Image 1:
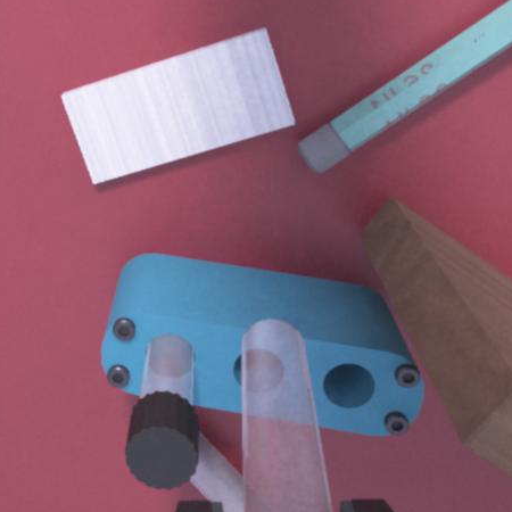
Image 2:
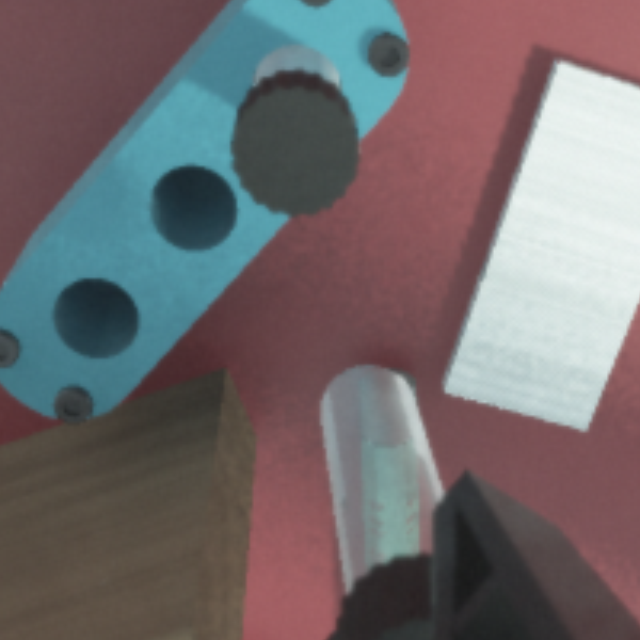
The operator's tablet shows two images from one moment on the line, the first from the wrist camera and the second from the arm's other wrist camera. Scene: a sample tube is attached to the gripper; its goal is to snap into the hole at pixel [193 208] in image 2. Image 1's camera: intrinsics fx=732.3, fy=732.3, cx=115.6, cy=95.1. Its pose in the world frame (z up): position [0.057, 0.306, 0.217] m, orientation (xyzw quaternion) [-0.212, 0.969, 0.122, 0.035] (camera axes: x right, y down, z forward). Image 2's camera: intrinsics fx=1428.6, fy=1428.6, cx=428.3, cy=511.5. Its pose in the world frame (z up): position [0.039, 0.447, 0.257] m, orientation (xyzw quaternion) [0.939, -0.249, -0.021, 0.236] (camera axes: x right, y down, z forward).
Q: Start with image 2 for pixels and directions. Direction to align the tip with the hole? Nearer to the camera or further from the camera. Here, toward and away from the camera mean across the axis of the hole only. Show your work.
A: Image 2: tip at [367, 407], hole at [193, 208]
Image 1: tip at [272, 345], hole at [258, 370]
Let g be the gap along the axis, d the offset away from image 2's camera, and s the offset to the right in image 2
s ≈ 26.7 mm
In image 2 it looks 19.1 mm out along the axis: 0.27 g + 0.94 d - 0.21 s = 19.1
In image 1 it looks -4.9 mm out along the axis: 0.55 g - 0.33 d - 0.77 s = -4.9
Solving: g = 37.7 mm, d = 15.4 mm
=> Nearer
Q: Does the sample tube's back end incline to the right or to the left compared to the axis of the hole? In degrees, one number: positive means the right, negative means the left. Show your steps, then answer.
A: Tip at [367, 407]
50 mm back along its center line: [406, 581]
If it were straight, that would be at [386, 589]
The difference has a component of 19.8 px to the right
At about 9.37 px/mm, that's 19.8 / 9.37 = 2.1 mm
Its back end leans asin(2.1 / 50) = 2° that way, so its tip points to the left
=> 2
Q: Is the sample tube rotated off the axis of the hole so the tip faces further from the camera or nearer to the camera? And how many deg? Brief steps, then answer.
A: If it were straight, the sample tube would be seen about 23° from end-on
It's seen about 22° from end-on
Its back end leans 23 - 22 = 1° nearer to the camera, so its tip points further from the camera
=> 1° further
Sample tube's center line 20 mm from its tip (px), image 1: [277, 402]
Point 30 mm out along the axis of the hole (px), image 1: [267, 447]
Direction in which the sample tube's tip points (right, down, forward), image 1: [0.16, -0.20, 0.97]
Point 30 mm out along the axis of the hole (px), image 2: [178, 267]
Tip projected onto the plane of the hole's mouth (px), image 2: [358, 316]
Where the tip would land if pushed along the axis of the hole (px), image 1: [260, 265]
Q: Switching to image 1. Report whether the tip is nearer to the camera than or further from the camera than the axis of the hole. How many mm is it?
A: 30.5 mm nearer
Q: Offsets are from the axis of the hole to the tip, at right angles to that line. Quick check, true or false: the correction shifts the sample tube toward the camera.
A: False
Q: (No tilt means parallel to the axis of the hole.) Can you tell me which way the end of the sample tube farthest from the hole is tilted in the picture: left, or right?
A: Left
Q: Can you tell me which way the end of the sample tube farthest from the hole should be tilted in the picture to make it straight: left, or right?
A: Right
